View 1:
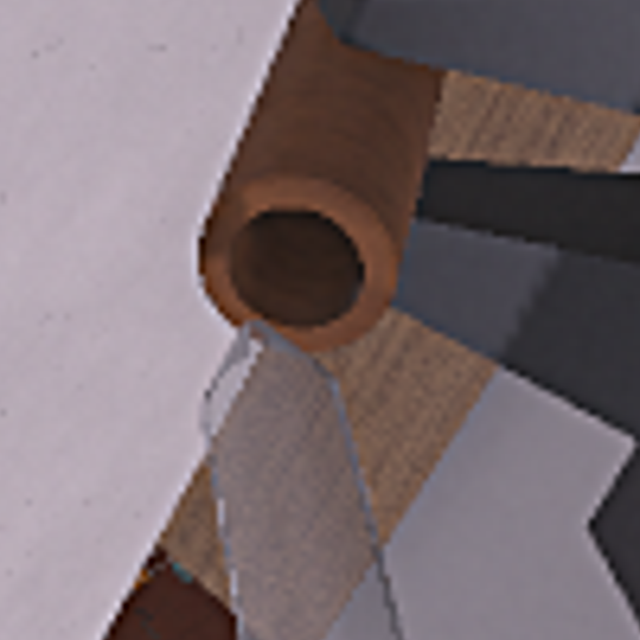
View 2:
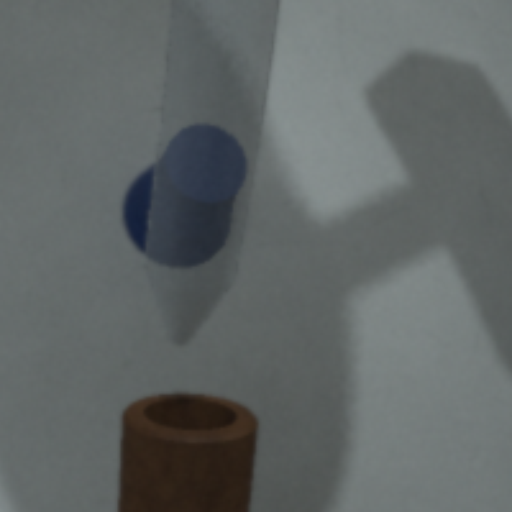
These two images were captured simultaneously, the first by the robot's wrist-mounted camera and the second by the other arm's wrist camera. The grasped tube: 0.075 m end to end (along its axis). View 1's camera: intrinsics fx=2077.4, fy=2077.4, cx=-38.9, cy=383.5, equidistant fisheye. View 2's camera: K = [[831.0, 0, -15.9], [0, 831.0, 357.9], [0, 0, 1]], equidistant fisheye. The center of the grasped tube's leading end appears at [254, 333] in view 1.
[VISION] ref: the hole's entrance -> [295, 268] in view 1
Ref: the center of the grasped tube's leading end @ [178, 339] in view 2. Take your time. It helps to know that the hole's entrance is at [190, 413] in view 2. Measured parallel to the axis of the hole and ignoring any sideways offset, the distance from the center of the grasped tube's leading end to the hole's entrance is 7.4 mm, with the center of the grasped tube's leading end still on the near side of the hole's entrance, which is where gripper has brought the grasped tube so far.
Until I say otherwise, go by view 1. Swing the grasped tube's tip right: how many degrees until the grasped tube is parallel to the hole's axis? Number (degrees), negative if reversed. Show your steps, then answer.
Tip at [254, 333]
20 mm back along its center line: [300, 541]
If it were straight, that would be at [190, 515]
The difference has a component of 113.2 px right
At about 17.52 px/mm, that's 113.2 / 17.52 = 6.5 mm
Its rear end leans asin(6.5 / 20) = 19° that way, so its tip points left
Answer: 19
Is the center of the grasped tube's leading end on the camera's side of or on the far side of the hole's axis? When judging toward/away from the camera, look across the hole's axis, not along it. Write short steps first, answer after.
View 1: tip at [254, 333], hole at [295, 268]
View 2: tip at [178, 339], hole at [190, 413]
Let g be the gap along the axis, d the offset away from view 1's camera, and s the offset to the right in view 1
s ≈ -1.2 mm
In view 1 it looks 4.8 mm out along the axis: 0.51 g + 0.86 d + 0.01 s = 4.8
In view 2 it looks 7.2 mm out along the axis: 0.94 g - 0.12 d - 0.31 s = 7.2
Solving: g = 7.4 mm, d = 1.2 mm
Answer: far side
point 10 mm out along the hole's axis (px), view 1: [269, 346]
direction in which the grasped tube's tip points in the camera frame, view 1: [-0.02, -0.61, 0.79]
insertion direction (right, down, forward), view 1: [0.30, -0.53, 0.79]
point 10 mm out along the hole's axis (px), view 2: [195, 315]
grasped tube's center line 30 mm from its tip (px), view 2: [222, 33]
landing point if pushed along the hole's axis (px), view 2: [175, 410]
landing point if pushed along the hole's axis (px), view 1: [273, 277]
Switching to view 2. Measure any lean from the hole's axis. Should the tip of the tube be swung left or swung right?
It should be swung right.
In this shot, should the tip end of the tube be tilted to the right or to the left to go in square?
It should be tilted to the right.
